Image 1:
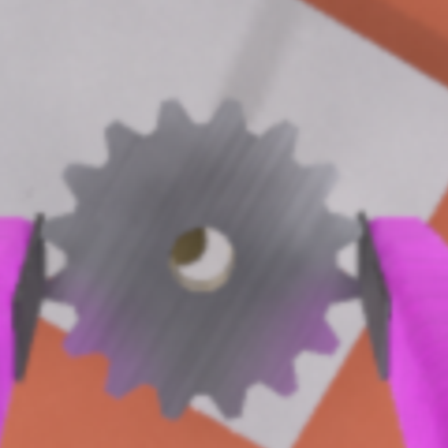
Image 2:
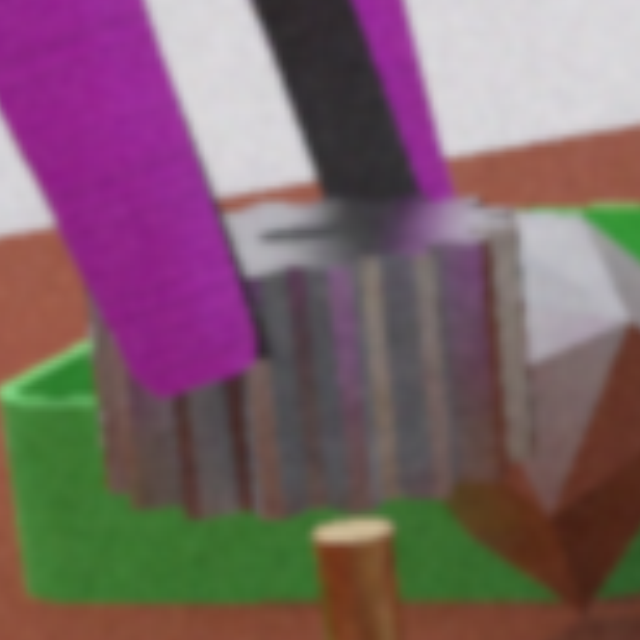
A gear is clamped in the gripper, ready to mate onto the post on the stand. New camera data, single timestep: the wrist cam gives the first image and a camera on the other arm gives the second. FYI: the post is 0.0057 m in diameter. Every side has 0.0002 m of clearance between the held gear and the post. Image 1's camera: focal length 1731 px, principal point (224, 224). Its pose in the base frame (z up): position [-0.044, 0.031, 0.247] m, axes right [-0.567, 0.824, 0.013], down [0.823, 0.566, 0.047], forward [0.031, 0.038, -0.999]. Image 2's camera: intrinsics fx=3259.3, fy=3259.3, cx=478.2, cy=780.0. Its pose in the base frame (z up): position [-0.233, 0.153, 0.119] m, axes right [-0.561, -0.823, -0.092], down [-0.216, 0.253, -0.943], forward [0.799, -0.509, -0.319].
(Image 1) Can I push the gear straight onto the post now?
Not yet. Move the gear 2.1 mm left and 0.8 mm up in the image. Then slide it straight on.
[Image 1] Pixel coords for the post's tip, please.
(181, 240)
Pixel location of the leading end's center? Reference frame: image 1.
(201, 250)
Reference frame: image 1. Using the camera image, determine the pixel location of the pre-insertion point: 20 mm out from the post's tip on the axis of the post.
(179, 251)
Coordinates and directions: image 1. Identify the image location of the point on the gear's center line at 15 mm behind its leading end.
(201, 258)
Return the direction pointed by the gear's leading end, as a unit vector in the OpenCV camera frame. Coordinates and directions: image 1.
[-0.01, -0.03, 1.00]
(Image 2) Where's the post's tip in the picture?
(352, 530)
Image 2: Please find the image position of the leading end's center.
(322, 465)
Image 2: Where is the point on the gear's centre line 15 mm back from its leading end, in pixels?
(302, 257)
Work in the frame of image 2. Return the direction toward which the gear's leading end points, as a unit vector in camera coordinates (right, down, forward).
[0.08, 0.94, 0.32]
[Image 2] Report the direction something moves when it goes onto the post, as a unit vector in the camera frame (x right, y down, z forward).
[0.09, 0.94, 0.32]
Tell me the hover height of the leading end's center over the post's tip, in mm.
5.4 mm
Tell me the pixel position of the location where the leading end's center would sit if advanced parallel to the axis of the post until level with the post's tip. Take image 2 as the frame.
(330, 538)
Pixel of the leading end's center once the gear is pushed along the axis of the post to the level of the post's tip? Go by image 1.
(201, 247)
